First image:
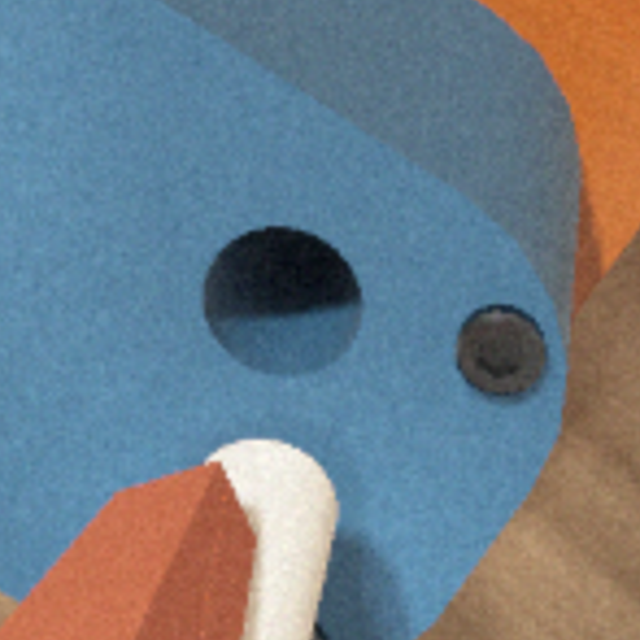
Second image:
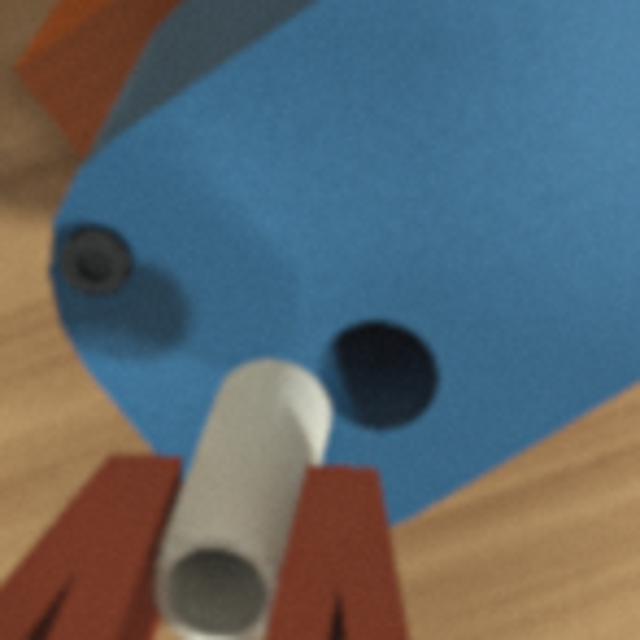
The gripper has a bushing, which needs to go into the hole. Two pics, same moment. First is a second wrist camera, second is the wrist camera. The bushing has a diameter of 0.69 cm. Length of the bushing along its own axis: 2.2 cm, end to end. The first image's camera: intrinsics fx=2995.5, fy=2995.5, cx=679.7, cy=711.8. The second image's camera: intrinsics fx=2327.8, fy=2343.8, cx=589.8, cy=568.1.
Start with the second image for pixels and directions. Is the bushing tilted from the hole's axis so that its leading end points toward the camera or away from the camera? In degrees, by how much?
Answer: 1 degree away
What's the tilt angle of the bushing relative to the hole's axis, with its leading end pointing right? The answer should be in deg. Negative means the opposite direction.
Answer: 1
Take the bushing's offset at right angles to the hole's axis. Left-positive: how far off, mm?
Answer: 5.9 mm
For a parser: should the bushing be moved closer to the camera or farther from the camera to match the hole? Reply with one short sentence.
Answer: It should be moved farther from the camera.
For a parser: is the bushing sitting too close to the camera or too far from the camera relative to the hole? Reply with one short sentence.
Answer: It is too close to the camera.
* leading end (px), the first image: (263,506)
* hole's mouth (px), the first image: (282,302)
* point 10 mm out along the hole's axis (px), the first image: (258,384)
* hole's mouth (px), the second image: (378,376)
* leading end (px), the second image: (272,412)
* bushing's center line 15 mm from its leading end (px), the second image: (236,529)
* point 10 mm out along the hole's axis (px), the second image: (366,445)
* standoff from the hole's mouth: 10.4 mm
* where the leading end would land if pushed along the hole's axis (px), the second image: (291,341)
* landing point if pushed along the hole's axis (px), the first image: (287,416)
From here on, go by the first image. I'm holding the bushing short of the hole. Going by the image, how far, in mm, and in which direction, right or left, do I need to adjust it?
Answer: 1.7 mm, left
